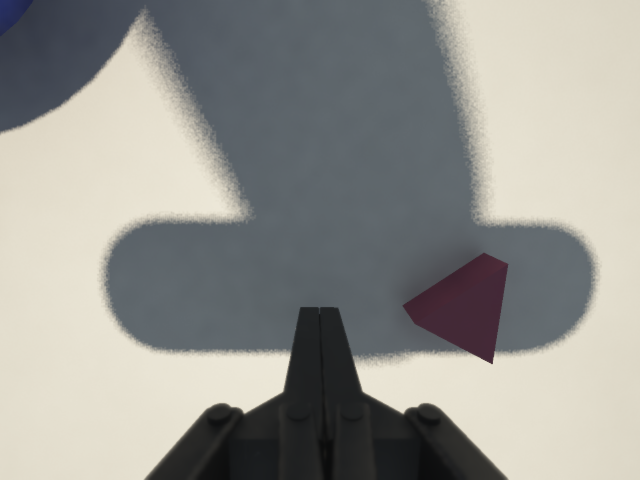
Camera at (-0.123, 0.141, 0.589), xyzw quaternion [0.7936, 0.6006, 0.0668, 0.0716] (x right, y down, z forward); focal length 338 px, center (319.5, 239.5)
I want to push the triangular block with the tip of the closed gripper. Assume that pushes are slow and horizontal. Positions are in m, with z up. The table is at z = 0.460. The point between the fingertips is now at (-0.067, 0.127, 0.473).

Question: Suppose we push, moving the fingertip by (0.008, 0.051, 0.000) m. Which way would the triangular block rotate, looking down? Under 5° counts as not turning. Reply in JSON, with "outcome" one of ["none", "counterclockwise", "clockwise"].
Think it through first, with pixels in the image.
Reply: The push goes from (318, 331) to (458, 314).
In the image, it goes mostly right.
The center of mass is at (461, 309). Projected to the push's height, it's at (466, 313).
The push's line passes through the center of mass.
Pushing right, through the center of mass, slides it with almost no turn.
Answer: {"outcome": "none"}

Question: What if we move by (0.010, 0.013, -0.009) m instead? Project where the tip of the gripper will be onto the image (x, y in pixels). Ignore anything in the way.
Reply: (355, 335)

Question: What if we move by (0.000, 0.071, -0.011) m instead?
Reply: (491, 272)

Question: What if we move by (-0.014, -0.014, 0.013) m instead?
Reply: (266, 324)
